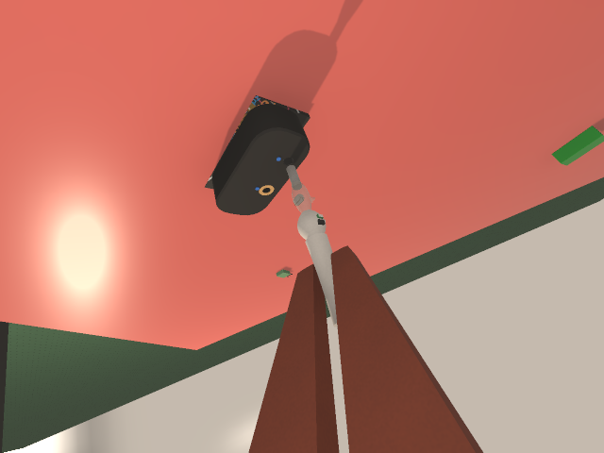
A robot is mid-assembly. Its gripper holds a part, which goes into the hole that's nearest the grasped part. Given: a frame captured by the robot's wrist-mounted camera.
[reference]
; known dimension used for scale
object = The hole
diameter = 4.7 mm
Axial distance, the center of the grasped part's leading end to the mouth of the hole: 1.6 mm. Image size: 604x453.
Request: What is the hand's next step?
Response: Move the part 3 mm closer to the camera. Then slide it straight in.
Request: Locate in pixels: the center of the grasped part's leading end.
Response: [290, 168]
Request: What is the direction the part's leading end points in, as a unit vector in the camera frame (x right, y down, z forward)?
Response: [-0.28, -0.82, 0.51]
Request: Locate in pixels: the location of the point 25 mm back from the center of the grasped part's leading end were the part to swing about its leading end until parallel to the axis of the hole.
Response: [306, 211]
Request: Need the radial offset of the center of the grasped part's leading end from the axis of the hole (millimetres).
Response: 3
